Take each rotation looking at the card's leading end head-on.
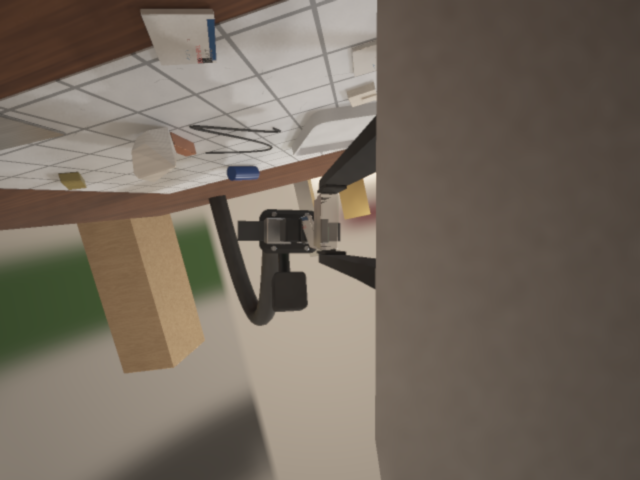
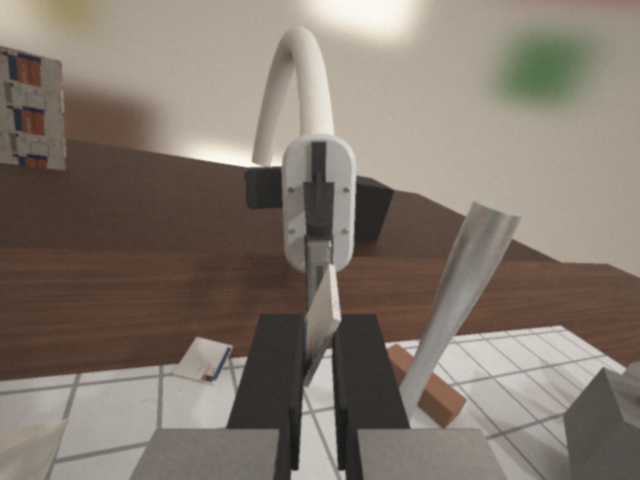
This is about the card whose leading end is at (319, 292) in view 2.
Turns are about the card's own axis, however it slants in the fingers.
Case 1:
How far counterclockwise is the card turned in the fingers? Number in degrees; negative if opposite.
20.9
